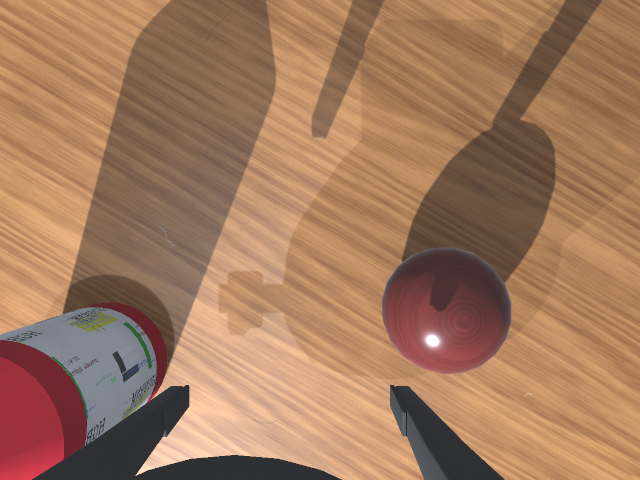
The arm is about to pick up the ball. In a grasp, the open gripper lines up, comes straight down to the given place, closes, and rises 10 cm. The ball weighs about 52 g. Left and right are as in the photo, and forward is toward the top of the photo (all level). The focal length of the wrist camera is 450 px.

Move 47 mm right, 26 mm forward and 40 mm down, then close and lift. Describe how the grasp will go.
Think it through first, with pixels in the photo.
Open fingertips: (324, 302) and (484, 302)
Their height above the table: 33 mm
Way in: a finger hits the ball at (500, 317).
Answer: A finger hits the ball on the way in.

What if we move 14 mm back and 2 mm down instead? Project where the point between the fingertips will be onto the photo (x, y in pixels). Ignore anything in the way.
(290, 432)

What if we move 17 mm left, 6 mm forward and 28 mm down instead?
(252, 356)

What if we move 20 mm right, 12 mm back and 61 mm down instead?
(340, 374)

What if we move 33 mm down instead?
(294, 366)

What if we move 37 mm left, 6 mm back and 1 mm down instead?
(182, 410)
